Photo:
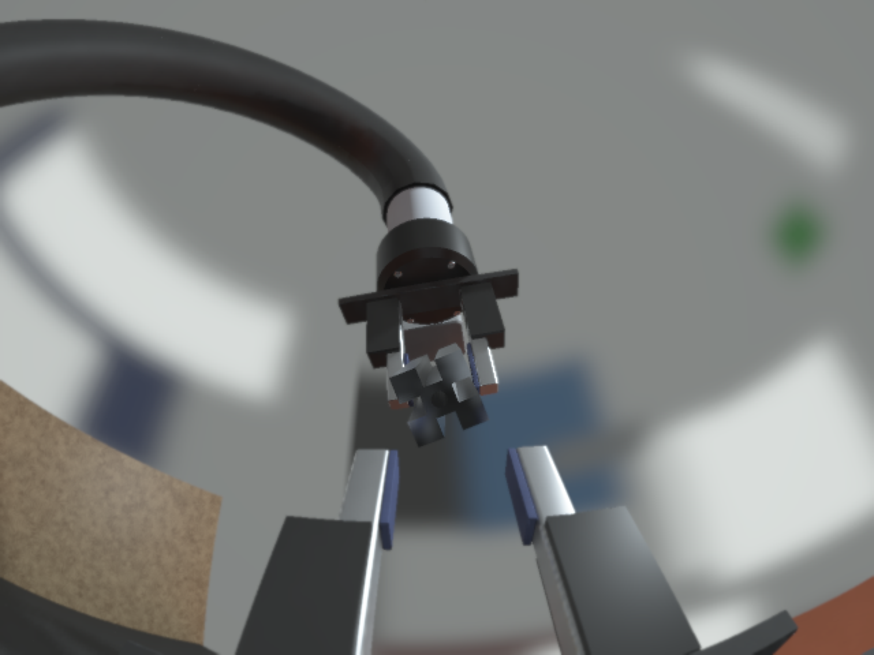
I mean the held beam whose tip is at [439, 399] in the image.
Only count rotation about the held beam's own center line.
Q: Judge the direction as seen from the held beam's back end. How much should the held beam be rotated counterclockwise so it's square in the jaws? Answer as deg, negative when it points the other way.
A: +13

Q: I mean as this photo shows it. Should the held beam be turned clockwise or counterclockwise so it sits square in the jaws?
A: clockwise
